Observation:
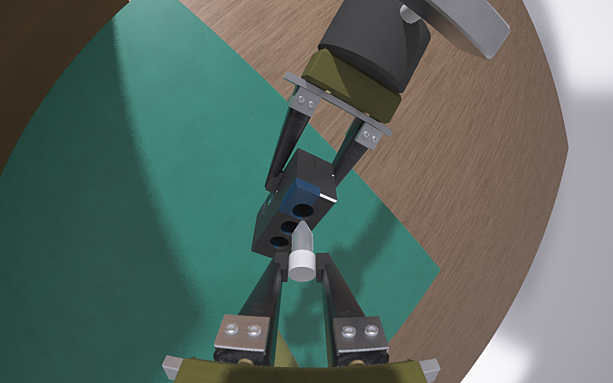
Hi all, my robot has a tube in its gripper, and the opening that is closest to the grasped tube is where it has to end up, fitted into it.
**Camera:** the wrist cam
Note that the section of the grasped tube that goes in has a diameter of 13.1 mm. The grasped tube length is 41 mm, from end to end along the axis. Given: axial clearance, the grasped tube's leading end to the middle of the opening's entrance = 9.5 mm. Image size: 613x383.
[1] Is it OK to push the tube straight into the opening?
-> Yes. It's lined up and straight, so push it straight in.
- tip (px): [302, 222]
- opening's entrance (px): [302, 212]
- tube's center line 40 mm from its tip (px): [302, 273]
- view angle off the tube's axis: 46 degrees
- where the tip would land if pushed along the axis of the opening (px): [302, 212]
